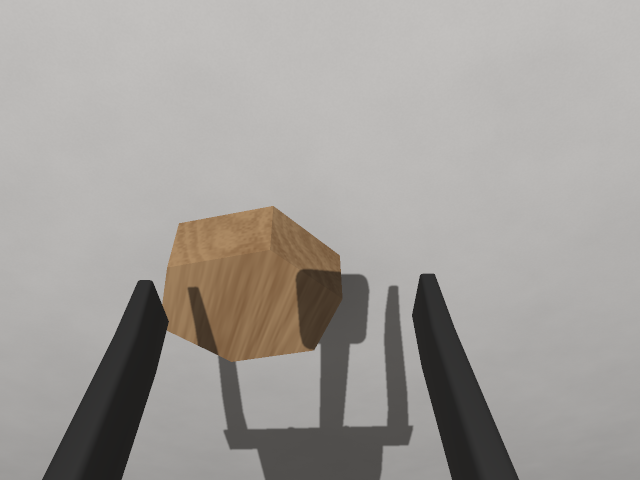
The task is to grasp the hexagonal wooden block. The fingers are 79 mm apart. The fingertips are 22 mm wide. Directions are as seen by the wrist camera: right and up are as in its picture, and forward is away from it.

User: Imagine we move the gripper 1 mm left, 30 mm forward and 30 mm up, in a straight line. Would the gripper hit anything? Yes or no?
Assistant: No

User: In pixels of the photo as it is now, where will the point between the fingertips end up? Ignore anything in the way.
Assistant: [291, 208]

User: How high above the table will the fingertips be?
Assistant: 16 mm
